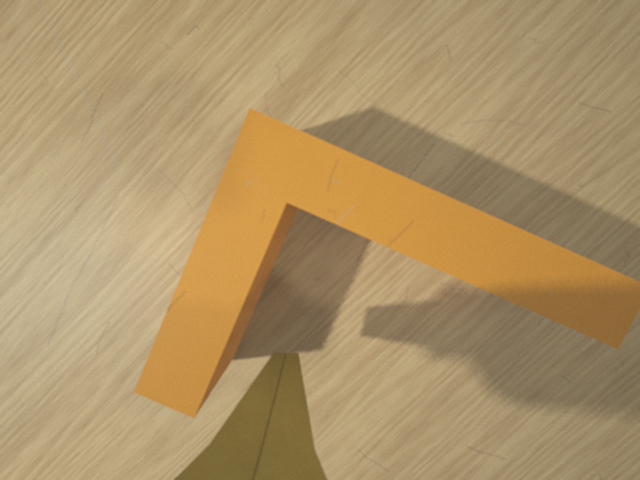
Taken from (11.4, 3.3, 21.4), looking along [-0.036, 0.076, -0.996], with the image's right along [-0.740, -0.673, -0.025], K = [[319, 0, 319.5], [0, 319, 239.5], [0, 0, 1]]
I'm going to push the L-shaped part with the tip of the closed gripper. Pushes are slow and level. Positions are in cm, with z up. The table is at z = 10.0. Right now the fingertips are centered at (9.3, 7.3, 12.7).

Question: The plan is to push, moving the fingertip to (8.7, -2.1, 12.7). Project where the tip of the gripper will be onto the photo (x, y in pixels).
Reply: (541, 132)

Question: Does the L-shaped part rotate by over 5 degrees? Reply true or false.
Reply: true

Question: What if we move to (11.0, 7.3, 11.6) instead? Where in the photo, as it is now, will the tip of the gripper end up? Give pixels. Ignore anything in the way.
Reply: (252, 315)

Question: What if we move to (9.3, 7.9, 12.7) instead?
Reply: (273, 380)
